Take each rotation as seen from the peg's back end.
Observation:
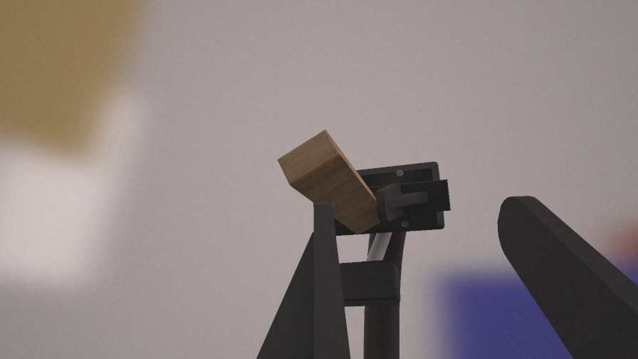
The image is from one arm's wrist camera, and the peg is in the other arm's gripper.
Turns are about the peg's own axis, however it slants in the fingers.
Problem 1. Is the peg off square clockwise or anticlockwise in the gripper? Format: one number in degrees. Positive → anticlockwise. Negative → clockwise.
-26

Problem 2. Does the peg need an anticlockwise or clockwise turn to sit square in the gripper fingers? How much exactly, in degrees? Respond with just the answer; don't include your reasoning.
26° anticlockwise
